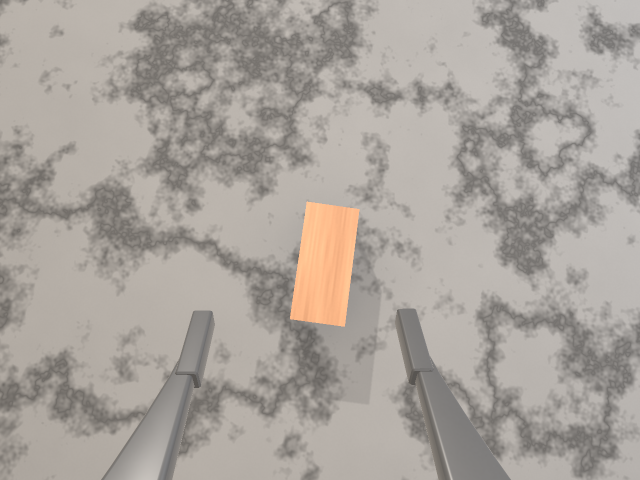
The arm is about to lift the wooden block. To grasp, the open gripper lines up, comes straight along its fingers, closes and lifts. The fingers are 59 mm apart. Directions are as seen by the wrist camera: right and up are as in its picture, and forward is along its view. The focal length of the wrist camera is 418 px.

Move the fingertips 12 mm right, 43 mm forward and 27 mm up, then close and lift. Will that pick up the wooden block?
Yes

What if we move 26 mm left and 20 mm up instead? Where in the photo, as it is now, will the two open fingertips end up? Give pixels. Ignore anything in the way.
(134, 256) and (317, 255)

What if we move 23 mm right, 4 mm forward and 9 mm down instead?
(285, 341) and (459, 338)

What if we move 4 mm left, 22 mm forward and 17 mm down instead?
(218, 352) and (375, 350)

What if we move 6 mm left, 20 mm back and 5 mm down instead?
(174, 350) and (387, 347)
